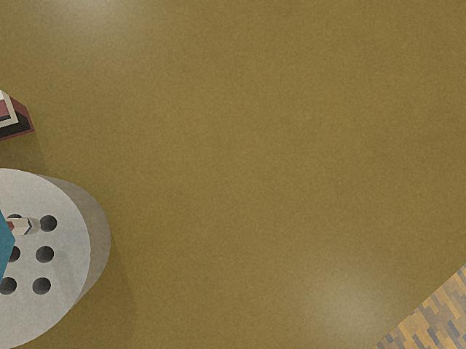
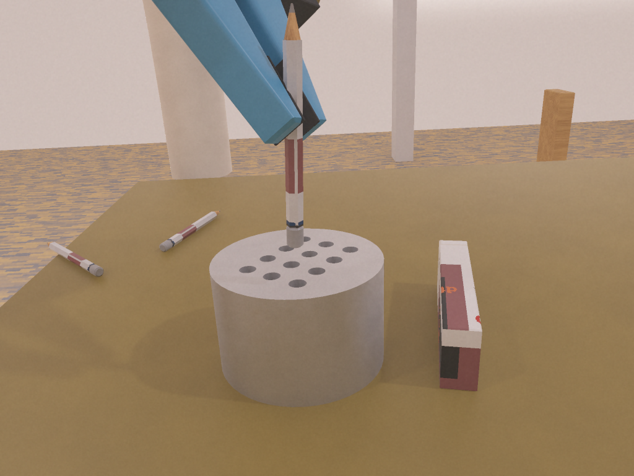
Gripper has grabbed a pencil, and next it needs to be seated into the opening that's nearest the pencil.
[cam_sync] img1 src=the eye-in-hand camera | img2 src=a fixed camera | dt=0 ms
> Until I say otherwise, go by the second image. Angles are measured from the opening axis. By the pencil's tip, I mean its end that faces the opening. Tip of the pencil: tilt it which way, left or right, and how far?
3° to the right
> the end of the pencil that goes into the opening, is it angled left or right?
left
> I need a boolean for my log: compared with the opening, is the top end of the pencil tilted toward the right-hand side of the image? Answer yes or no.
yes
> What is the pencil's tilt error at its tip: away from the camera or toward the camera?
The tip is off by 2° away from the camera.
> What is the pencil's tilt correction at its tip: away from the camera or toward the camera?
The tip needs 2° toward the camera.
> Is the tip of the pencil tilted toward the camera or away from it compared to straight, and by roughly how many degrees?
Away from the camera, 2°
